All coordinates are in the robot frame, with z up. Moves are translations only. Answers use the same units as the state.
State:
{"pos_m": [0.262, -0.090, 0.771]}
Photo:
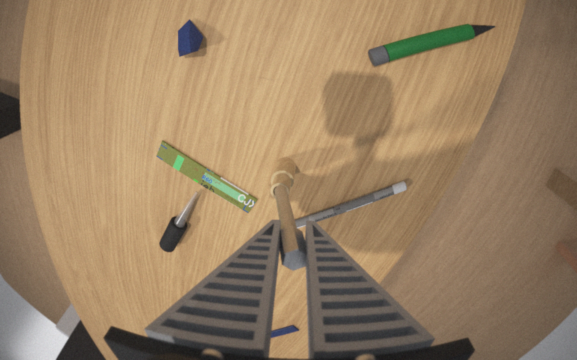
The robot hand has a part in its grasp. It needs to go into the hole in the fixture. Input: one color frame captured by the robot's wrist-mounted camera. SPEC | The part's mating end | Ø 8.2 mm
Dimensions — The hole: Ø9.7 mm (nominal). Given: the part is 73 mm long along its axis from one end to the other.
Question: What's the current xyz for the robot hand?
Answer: [0.262, -0.090, 0.771]
